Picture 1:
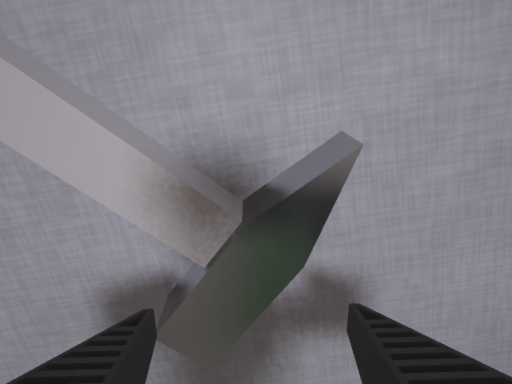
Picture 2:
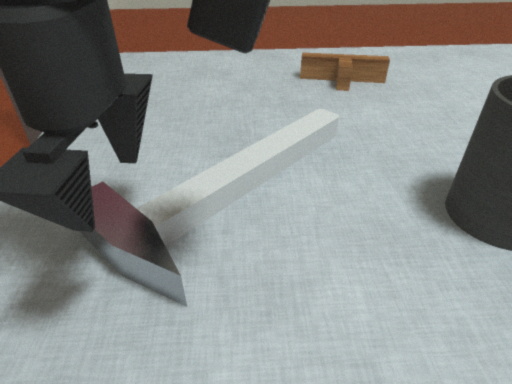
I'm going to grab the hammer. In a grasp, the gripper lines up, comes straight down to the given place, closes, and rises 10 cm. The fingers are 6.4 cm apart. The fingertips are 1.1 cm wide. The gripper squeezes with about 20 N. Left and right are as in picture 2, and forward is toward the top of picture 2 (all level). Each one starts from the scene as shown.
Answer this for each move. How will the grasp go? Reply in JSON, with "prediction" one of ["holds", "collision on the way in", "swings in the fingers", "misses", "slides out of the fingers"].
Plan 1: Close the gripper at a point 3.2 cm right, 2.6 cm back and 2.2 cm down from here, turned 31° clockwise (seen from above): {"prediction": "misses"}
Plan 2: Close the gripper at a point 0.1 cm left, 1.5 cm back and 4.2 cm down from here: {"prediction": "collision on the way in"}
